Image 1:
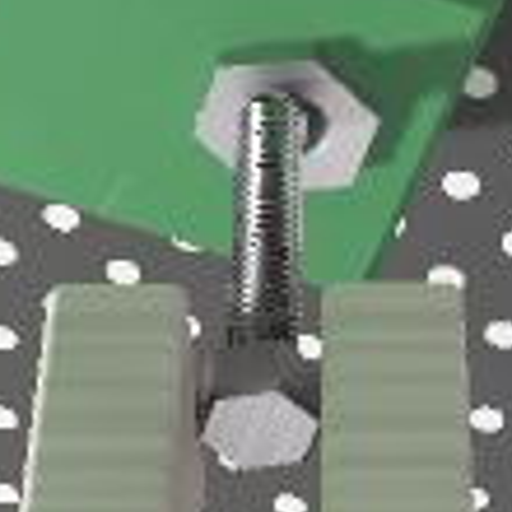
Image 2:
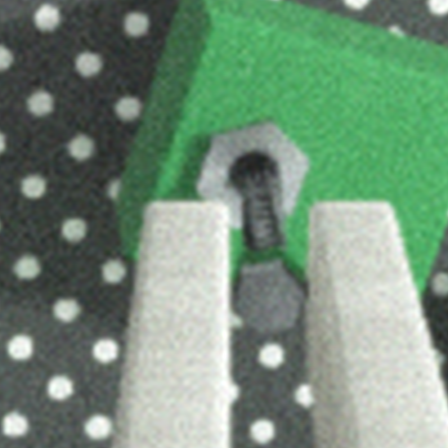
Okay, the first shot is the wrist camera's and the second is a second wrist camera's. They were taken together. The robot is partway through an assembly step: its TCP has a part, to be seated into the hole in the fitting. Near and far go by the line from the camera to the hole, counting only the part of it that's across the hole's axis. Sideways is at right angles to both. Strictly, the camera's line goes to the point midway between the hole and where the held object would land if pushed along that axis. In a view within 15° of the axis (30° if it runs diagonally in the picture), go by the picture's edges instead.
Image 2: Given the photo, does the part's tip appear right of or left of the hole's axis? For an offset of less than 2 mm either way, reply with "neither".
neither

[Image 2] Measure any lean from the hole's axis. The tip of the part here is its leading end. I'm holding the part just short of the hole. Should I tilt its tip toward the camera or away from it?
Toward the camera.

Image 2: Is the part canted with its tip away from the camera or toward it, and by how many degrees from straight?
Tip away from the camera, 2.9°

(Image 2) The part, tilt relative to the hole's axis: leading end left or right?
right

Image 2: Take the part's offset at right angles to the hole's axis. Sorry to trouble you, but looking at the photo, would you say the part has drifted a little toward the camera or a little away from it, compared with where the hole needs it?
away

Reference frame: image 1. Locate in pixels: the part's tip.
[271, 113]

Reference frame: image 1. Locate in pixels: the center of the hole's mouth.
[285, 127]

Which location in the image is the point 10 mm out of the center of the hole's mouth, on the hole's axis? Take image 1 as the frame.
[263, 219]

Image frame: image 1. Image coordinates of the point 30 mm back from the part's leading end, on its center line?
[259, 420]

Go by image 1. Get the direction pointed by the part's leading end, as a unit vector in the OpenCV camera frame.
[0.04, -0.64, 0.77]

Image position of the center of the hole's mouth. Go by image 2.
[253, 175]

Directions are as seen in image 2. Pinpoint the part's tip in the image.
[261, 189]

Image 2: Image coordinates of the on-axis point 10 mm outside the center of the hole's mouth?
[266, 206]

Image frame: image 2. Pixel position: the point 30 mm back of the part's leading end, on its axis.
[268, 296]

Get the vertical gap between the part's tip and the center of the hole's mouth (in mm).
0.5 mm

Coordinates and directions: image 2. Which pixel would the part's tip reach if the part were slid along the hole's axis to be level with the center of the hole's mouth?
[260, 188]

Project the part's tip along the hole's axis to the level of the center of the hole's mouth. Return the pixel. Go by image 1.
[272, 109]
